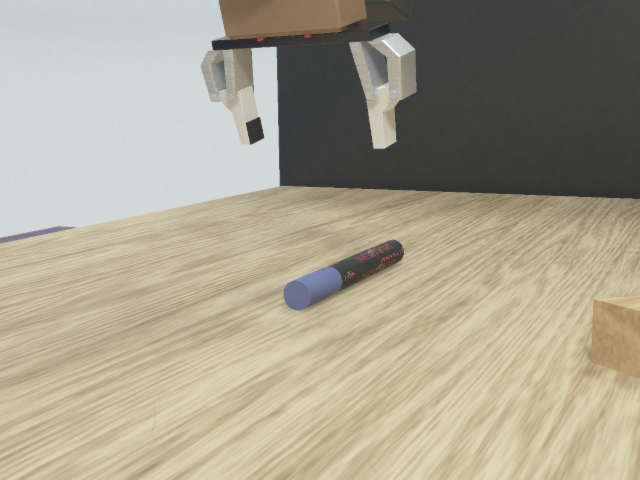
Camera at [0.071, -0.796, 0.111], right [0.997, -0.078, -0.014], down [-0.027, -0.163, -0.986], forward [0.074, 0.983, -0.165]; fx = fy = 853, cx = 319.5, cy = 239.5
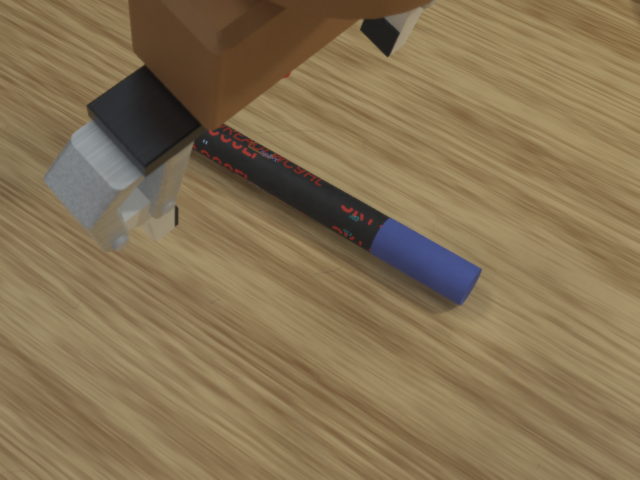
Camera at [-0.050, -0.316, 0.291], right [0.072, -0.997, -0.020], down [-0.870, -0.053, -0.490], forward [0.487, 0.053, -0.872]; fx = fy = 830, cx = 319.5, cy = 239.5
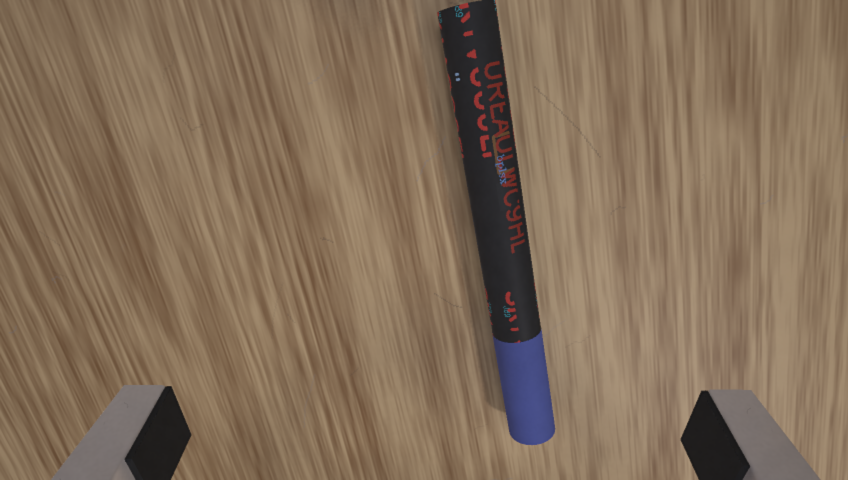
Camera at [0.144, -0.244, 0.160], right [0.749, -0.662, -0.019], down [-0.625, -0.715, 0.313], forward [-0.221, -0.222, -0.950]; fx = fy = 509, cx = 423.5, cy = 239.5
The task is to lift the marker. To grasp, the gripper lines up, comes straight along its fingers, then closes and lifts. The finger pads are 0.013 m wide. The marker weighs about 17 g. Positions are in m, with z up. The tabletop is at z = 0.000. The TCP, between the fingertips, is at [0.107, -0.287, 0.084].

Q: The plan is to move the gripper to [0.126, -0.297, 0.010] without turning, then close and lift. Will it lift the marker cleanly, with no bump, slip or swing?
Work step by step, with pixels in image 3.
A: Open fingertips: [357, 247] and [644, 248]
Their height above the table: 0.010 m
Way in: clear.
The fingers overlap it by 0.008 m from their tips.
Width at the pads: 0.017 m
Once gripped, the pads press on it about 20° from head-on.
Weight: about 17 g
Center of mass: [503, 247]
The pads can hold that.
Answer: Yes.

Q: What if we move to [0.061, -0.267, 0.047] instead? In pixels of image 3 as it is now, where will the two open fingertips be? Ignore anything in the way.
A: [76, 370] and [420, 373]

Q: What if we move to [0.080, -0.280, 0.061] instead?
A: [131, 395] and [521, 398]
